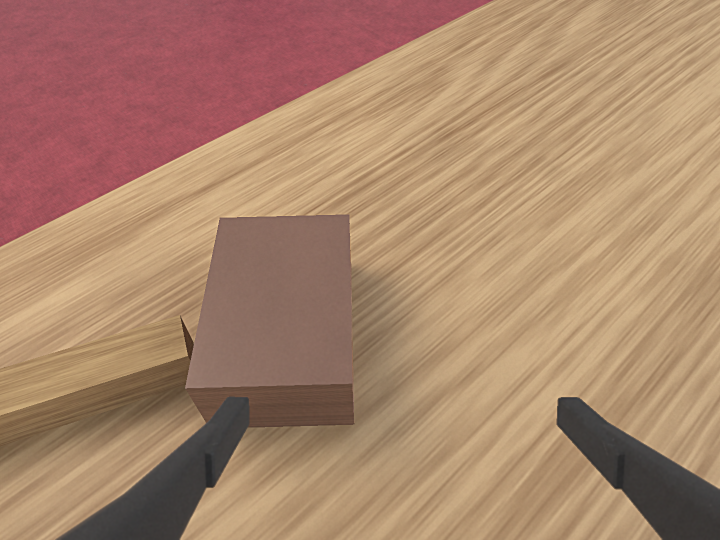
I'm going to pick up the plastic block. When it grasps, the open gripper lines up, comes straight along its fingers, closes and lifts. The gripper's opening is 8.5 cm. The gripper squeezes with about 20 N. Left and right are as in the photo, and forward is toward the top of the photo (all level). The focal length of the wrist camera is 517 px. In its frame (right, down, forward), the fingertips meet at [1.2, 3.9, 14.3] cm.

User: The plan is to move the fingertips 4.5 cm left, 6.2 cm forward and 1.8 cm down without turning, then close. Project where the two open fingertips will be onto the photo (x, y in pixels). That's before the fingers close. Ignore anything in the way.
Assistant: [161, 277] and [384, 277]

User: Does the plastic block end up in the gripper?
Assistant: No

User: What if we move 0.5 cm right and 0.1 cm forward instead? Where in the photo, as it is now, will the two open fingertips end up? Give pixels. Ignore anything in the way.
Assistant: [269, 406] and [574, 407]

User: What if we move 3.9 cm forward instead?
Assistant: [265, 297] and [527, 297]

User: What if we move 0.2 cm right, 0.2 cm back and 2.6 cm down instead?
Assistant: [269, 449] and [540, 450]

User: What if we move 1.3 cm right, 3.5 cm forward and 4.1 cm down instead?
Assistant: [314, 369] and [537, 369]

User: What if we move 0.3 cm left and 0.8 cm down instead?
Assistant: [245, 422] and [539, 422]

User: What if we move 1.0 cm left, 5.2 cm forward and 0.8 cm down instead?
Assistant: [245, 279] and [485, 279]

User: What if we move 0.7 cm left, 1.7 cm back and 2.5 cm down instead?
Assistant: [234, 500] and [523, 502]

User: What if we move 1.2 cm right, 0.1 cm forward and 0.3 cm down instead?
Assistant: [294, 413] and [595, 414]
